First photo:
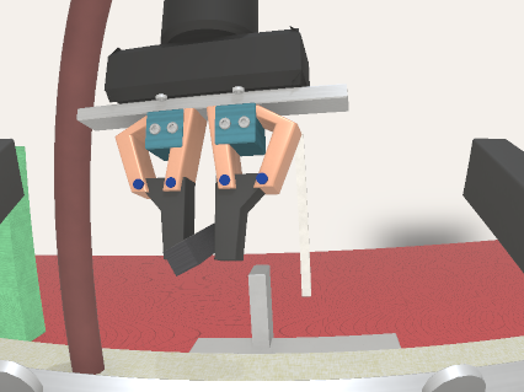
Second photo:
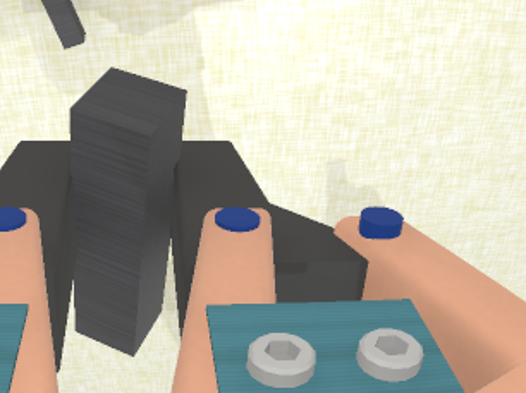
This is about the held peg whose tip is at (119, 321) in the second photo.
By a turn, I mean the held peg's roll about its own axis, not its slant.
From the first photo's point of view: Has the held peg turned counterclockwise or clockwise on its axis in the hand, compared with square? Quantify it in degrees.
26 deg counterclockwise
